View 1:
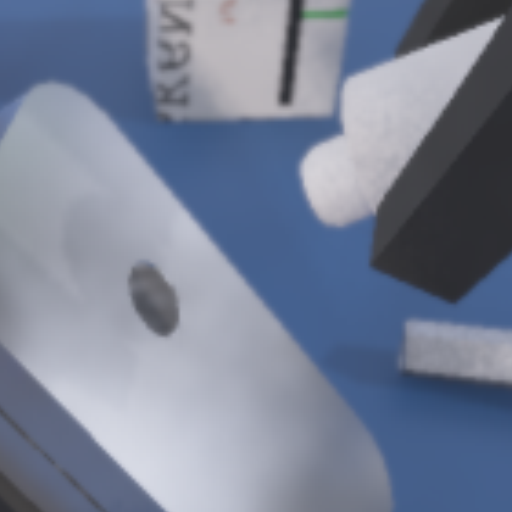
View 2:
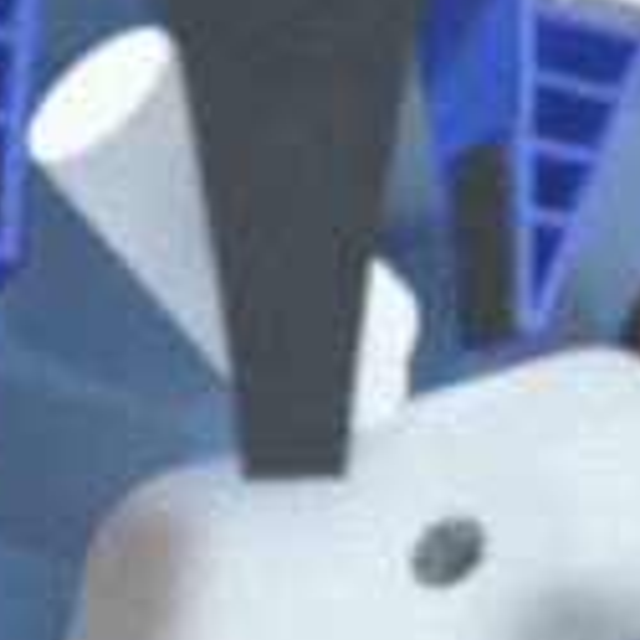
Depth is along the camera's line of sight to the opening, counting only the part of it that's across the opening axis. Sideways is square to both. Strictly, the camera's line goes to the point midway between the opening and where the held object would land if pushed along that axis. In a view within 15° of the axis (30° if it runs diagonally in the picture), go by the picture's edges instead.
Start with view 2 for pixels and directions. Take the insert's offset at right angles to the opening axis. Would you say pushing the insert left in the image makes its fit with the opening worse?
No

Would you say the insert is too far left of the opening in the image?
No

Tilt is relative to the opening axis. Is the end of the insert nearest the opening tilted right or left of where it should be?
right

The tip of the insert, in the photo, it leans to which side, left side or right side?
right

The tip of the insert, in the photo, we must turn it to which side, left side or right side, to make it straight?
left
